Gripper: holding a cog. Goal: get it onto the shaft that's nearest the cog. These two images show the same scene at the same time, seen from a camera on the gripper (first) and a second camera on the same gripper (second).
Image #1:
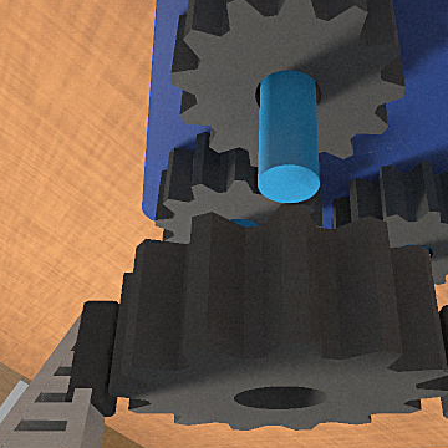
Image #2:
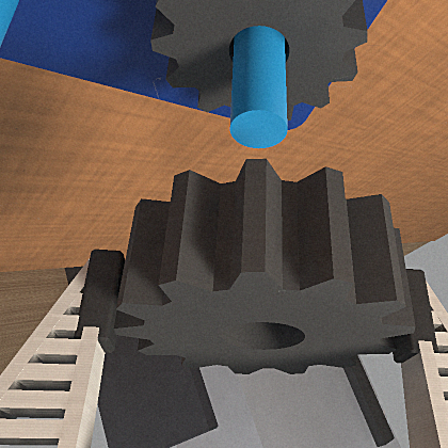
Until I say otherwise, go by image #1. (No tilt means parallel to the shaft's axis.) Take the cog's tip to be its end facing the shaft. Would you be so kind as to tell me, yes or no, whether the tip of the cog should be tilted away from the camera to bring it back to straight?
Yes

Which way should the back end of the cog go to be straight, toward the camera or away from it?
Toward the camera, by 2°.

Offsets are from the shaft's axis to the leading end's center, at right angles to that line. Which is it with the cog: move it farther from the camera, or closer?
Move it farther from the camera, 5 mm.

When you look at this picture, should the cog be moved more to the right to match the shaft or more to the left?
right

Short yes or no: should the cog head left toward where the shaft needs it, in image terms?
No
